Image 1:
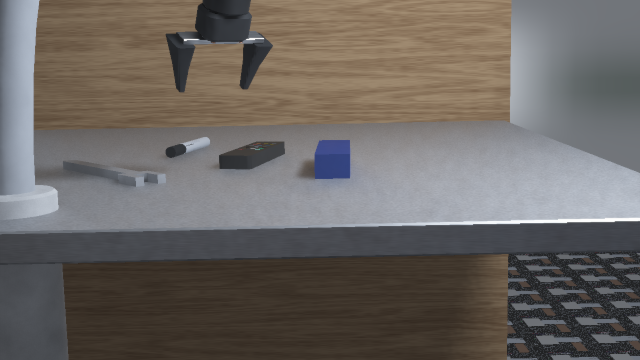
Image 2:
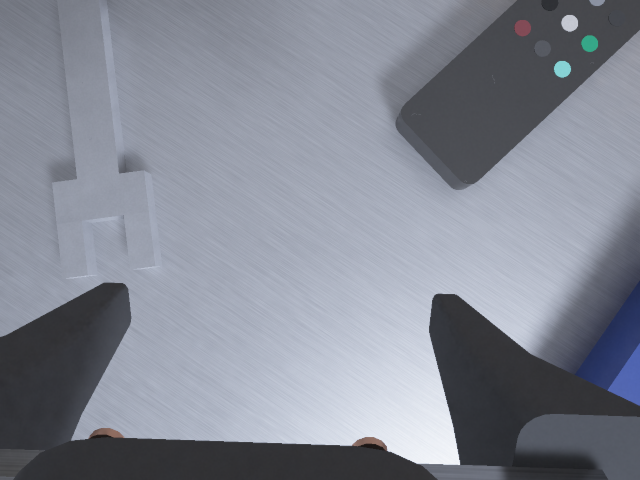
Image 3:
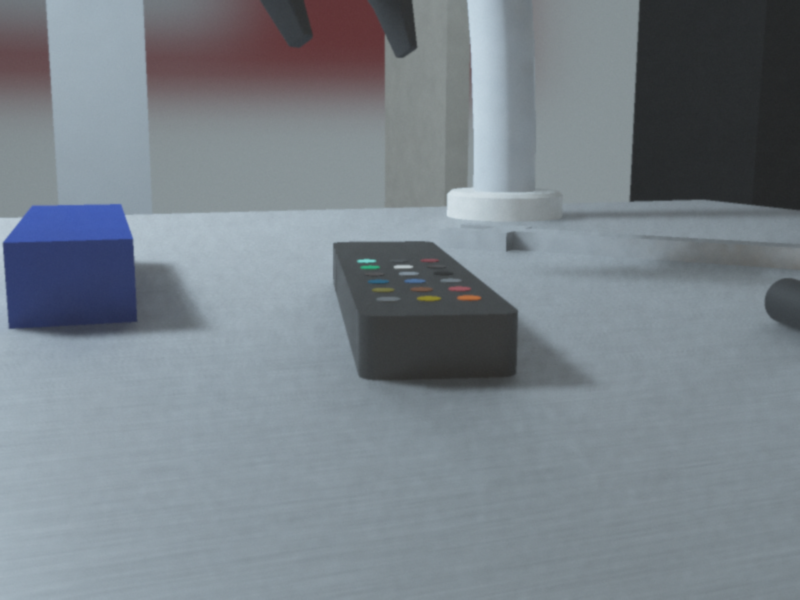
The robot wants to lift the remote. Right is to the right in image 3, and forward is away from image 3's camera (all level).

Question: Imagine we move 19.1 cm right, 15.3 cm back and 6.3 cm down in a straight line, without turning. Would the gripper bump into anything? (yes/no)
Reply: no
